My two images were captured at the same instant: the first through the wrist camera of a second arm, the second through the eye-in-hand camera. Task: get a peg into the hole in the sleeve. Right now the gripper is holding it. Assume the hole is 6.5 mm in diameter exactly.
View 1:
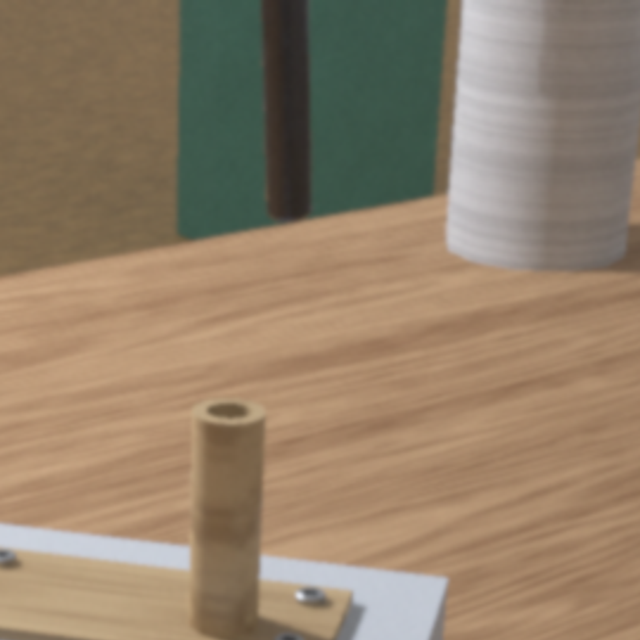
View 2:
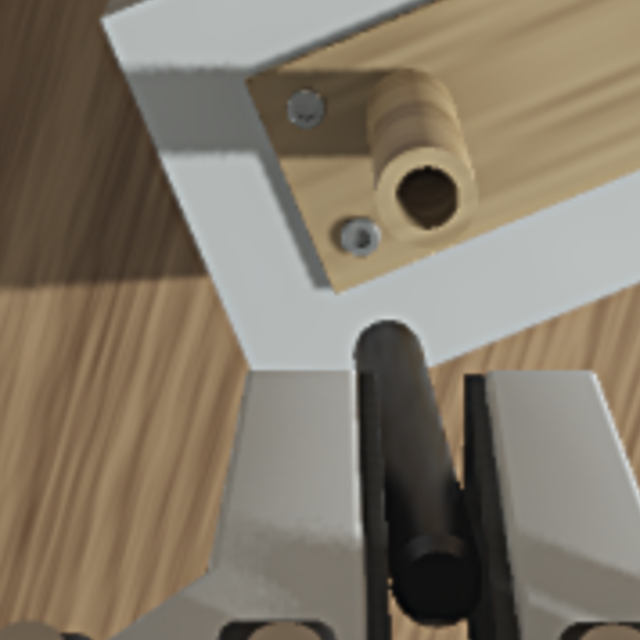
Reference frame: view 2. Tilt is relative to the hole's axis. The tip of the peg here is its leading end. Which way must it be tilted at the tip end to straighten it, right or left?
right
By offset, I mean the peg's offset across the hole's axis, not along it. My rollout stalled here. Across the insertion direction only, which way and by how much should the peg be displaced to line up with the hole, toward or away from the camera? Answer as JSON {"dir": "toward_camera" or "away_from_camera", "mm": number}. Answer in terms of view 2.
{"dir": "toward_camera", "mm": 4.7}
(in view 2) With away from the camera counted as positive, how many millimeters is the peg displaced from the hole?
4.7 mm
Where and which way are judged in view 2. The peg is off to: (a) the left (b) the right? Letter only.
a
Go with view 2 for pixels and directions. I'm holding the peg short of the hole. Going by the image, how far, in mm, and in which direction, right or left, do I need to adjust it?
5.9 mm, right
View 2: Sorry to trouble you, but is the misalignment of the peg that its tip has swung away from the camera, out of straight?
Yes
